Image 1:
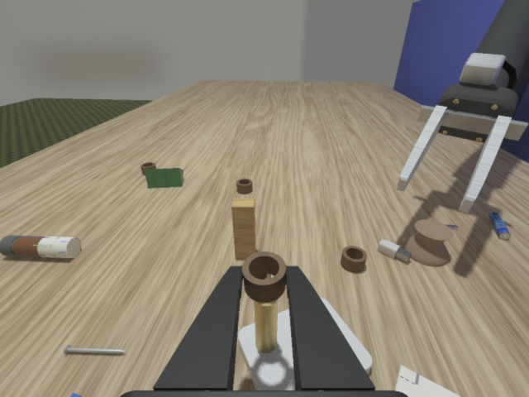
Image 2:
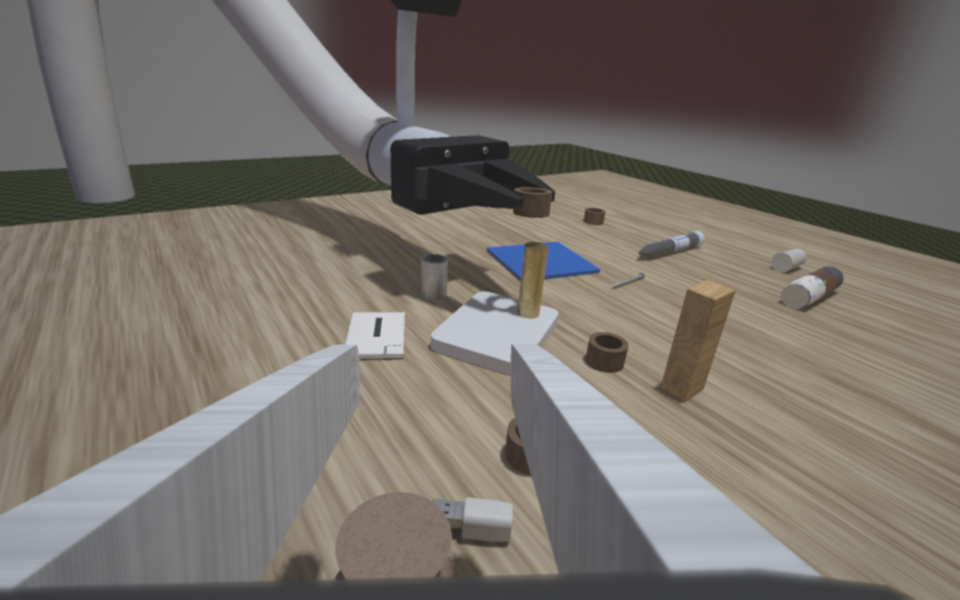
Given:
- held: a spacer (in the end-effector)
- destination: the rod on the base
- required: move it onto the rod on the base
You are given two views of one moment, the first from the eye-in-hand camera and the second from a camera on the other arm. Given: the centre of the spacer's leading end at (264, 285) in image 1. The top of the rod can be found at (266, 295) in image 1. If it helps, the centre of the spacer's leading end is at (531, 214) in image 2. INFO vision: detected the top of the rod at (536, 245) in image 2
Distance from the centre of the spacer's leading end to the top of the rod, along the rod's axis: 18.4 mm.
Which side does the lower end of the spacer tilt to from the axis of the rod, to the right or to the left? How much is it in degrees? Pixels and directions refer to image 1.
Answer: right, 2.1°
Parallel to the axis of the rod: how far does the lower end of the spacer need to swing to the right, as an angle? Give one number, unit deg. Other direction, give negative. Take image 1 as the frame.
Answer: -2.1
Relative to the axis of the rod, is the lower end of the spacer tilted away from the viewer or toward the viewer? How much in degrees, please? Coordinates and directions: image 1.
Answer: away, 3.5°
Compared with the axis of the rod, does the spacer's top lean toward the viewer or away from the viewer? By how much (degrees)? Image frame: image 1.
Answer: toward, 3.5°
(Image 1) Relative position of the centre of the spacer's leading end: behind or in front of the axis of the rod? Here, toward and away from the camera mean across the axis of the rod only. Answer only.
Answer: in front
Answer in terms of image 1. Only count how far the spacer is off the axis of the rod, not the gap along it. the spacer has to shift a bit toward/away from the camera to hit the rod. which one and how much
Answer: away, 8.1 mm
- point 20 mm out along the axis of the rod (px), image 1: (266, 272)
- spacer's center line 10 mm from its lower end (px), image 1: (264, 272)
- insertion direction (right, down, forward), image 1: [0.00, 0.86, 0.51]
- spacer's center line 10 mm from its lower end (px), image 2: (532, 198)
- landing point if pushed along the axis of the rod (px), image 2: (528, 241)
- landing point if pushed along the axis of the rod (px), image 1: (264, 306)
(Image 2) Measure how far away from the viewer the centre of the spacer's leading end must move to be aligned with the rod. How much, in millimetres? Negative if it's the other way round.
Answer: -6.0
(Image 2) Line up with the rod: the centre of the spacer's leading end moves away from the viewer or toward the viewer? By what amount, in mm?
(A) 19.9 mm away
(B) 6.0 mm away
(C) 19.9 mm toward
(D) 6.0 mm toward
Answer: D
